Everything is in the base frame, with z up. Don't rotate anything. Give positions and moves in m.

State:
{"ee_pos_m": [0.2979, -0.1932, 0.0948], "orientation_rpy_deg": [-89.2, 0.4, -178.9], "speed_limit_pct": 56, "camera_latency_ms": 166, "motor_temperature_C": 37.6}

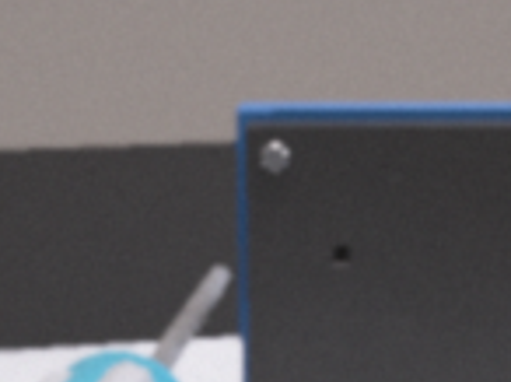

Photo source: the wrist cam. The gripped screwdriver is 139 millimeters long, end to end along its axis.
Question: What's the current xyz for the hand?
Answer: [0.2979, -0.1932, 0.0948]
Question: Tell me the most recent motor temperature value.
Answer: 37.6 C
